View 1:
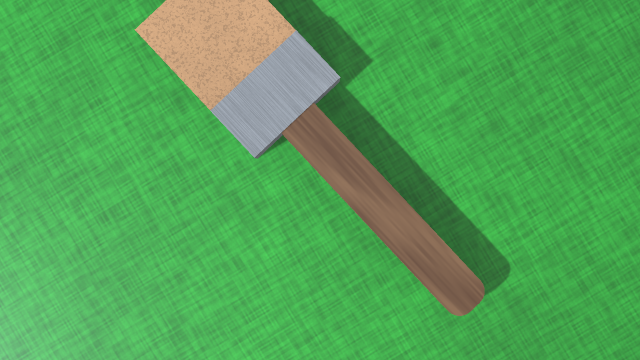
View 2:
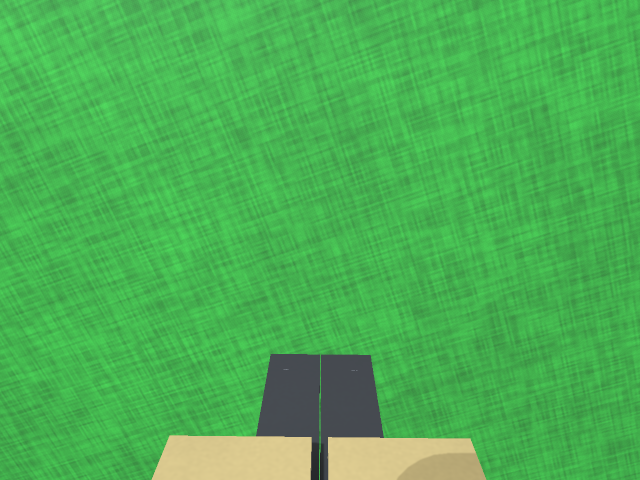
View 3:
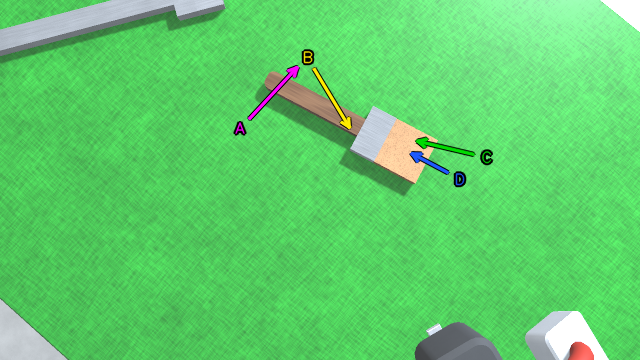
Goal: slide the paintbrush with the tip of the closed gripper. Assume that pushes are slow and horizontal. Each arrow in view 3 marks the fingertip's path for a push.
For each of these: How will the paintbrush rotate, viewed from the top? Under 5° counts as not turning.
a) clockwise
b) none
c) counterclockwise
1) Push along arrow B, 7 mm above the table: c
